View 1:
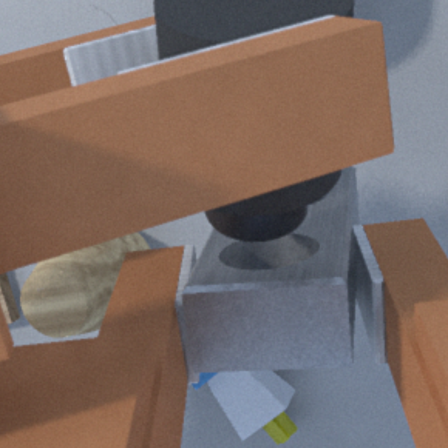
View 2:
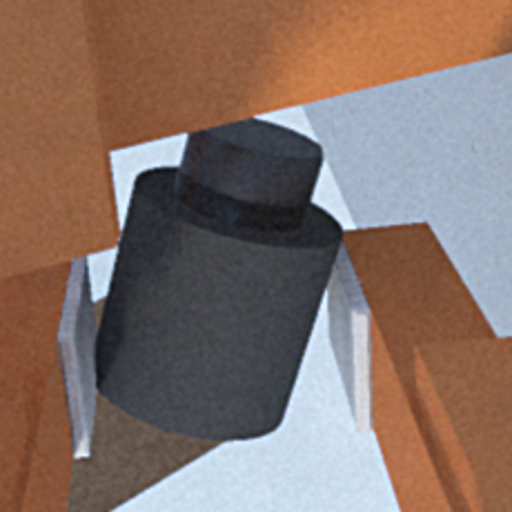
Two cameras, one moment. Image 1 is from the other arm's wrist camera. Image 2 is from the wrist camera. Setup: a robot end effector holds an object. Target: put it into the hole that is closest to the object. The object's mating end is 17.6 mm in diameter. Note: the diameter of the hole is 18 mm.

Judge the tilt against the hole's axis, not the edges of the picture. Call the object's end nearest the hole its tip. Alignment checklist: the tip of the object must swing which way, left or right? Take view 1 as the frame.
right

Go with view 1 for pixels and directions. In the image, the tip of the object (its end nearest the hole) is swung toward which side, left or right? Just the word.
left

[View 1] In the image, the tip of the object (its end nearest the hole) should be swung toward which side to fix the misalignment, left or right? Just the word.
right

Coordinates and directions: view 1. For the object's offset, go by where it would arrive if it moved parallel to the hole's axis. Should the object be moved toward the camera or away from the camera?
away from the camera

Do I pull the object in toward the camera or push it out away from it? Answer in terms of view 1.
Push it out away from the camera, 3.2 mm.

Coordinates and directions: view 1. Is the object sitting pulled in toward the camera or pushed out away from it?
Pulled in toward the camera, 3.2 mm.

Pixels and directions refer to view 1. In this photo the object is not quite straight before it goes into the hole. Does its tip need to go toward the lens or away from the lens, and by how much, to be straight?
Toward the lens, 19°

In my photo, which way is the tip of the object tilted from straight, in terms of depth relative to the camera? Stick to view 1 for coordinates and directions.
Away from the camera

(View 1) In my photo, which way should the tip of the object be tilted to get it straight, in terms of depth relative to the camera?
Toward the camera

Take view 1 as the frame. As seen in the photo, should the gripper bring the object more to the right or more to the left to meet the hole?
It should bring it more to the right.

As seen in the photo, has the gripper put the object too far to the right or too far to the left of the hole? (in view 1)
It has put it too far to the left.
